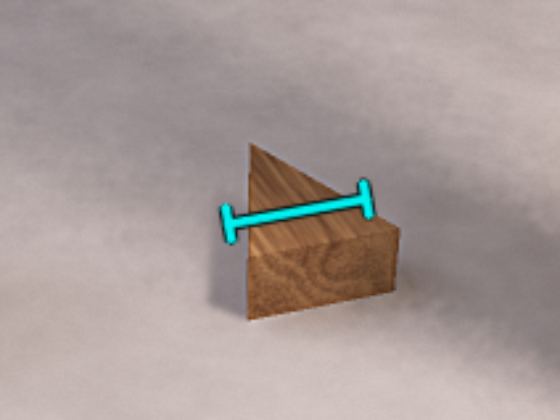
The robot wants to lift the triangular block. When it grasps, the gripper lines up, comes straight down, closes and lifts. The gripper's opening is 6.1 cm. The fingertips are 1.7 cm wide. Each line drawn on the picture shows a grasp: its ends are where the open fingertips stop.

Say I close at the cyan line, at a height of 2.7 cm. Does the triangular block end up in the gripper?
Yes
